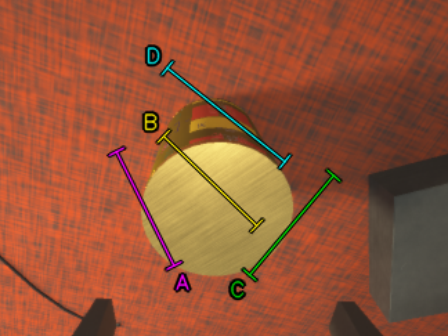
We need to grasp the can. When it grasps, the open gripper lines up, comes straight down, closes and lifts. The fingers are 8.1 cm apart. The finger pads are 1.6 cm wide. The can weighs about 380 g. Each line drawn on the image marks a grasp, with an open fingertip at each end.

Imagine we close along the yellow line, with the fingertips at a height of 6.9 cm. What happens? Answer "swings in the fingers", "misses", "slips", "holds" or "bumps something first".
holds
